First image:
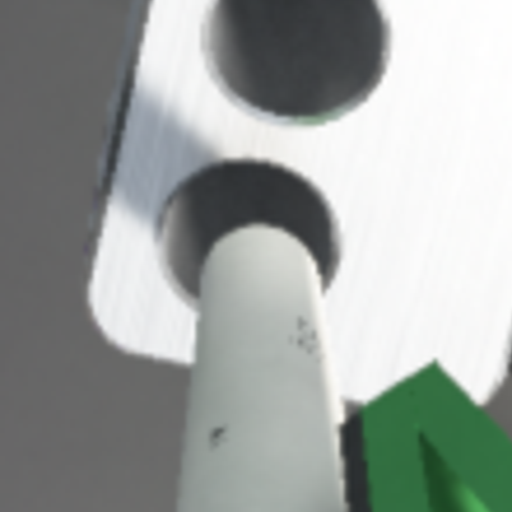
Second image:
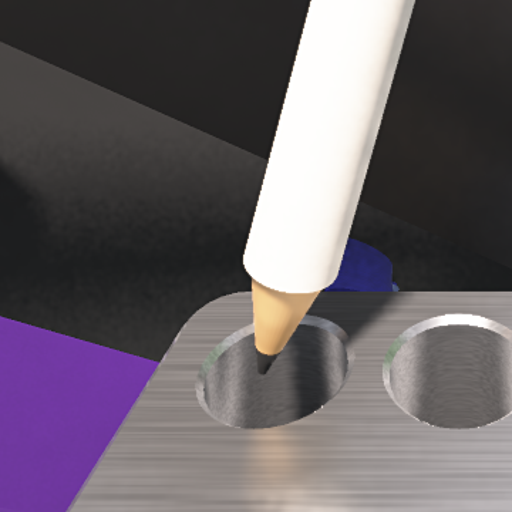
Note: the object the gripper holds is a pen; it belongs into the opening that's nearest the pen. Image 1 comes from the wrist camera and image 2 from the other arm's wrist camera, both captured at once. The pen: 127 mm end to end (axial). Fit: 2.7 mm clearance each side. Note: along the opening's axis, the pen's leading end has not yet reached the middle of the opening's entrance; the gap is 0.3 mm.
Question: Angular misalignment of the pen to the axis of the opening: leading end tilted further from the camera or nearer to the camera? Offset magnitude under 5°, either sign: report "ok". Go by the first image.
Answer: further

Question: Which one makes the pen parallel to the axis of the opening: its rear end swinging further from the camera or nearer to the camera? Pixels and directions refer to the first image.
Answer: further

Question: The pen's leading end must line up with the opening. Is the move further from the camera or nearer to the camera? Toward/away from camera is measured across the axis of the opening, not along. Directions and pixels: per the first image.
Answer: nearer

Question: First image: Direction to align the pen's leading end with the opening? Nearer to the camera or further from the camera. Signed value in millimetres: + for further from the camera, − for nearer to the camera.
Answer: -2
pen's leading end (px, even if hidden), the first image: (258,260)
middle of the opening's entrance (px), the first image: (248,243)
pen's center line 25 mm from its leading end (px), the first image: (260,309)
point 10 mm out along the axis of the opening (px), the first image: (247,292)
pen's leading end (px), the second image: (262,371)
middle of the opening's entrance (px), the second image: (277,364)
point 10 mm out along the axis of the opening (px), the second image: (273,284)
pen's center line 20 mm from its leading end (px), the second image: (307,205)
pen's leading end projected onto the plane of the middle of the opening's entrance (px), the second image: (262,373)
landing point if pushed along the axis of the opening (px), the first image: (258,259)
